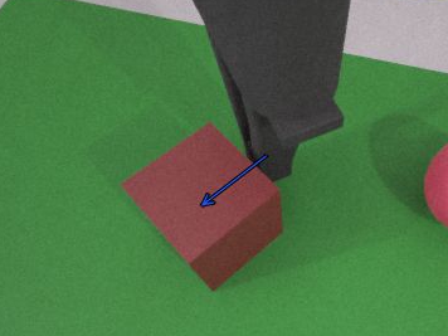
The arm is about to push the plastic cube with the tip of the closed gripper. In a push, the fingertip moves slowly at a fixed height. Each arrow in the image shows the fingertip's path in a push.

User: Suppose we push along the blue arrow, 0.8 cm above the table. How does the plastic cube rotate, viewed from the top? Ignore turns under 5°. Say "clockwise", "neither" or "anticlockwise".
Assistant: anticlockwise
